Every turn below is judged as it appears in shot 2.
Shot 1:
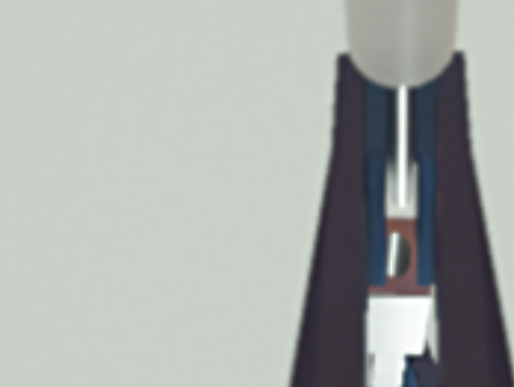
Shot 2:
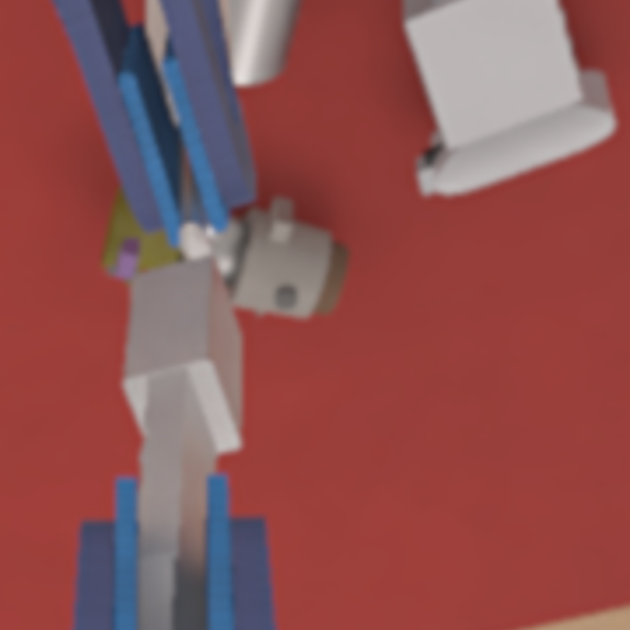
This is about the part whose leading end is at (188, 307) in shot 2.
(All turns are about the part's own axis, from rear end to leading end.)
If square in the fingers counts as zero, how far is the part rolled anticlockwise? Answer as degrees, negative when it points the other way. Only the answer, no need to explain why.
+16.4
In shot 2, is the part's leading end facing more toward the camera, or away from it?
away
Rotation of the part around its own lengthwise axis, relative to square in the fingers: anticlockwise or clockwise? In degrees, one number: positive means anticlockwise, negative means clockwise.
+16.4
